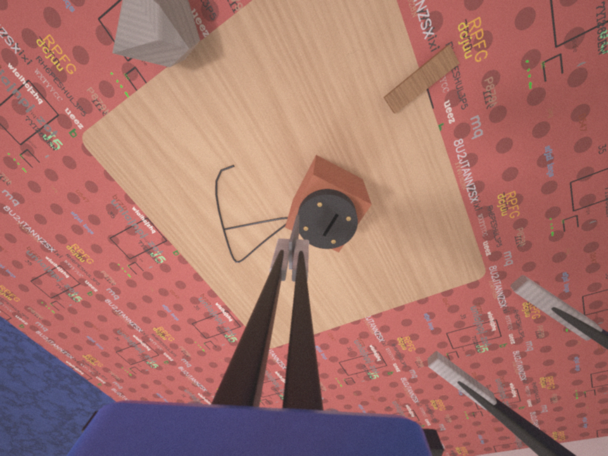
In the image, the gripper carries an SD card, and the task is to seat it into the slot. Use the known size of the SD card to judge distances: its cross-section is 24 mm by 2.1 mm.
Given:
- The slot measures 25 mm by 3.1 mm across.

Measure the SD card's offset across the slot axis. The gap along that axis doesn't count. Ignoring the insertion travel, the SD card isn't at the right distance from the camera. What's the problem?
It's too close to the camera.
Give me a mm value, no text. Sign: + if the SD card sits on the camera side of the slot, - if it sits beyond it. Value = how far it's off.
15.3
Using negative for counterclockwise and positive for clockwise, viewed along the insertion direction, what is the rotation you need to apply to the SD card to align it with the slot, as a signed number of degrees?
+23.8°
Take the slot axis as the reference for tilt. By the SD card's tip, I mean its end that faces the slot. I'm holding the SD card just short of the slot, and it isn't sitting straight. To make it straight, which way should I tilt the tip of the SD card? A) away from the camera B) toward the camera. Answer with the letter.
A
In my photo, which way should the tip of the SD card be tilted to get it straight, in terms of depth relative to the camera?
Away from the camera
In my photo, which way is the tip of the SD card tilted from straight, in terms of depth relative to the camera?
Toward the camera
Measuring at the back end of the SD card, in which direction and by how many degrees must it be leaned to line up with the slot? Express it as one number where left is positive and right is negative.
-2.8°
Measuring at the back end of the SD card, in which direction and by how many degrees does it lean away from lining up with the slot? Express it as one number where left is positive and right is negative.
+2.8°
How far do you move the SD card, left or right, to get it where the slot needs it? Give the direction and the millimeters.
26.5 mm right
